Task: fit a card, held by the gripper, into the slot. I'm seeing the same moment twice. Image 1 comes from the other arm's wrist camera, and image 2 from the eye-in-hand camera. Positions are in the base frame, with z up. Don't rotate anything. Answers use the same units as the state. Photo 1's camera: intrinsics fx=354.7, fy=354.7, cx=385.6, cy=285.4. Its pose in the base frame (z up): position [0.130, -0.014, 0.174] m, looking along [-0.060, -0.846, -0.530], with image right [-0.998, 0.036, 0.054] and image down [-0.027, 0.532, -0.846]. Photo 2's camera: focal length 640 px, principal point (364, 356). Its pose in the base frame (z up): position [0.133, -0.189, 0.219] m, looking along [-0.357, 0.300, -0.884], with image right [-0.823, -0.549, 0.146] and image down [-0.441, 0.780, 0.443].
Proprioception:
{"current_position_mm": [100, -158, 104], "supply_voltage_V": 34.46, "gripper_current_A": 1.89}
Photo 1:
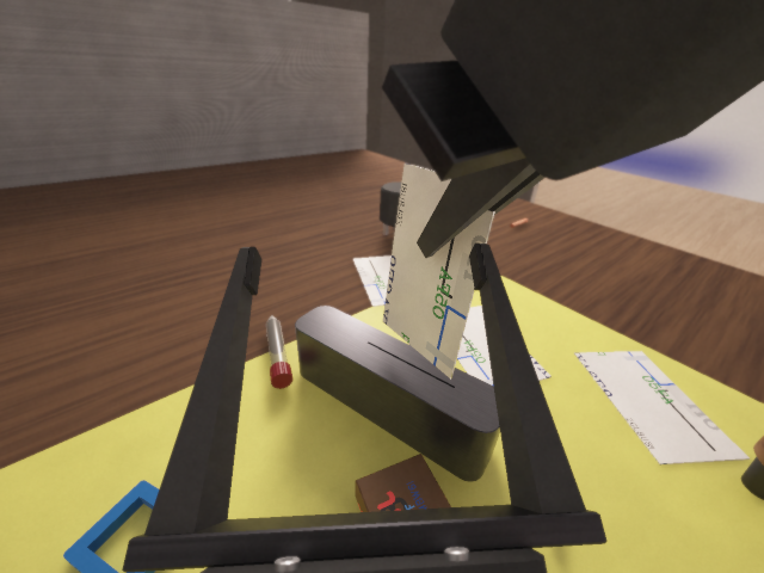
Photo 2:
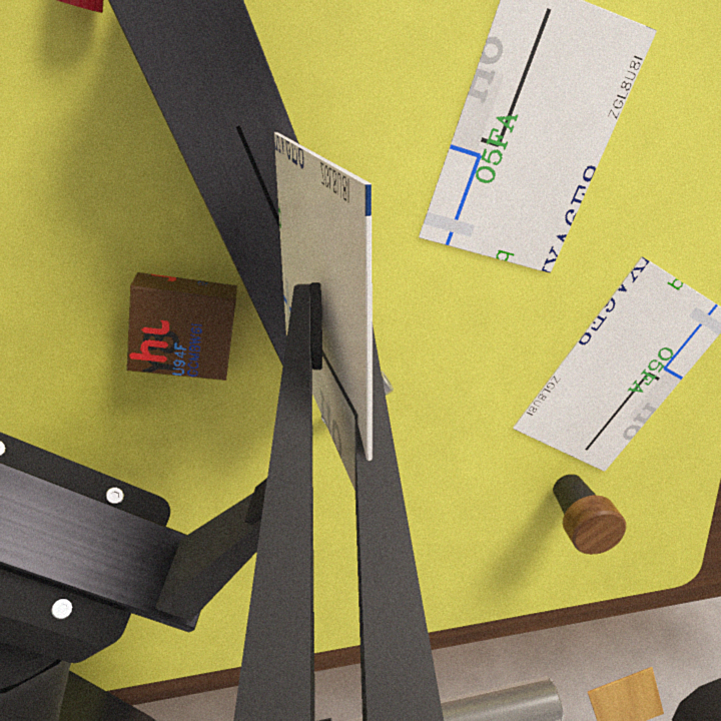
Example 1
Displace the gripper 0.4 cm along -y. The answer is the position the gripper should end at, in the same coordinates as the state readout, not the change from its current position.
[100, -162, 104]
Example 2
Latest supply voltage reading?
34.46 V
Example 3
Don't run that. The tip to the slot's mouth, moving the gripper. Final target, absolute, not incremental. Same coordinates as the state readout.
[101, -159, 92]
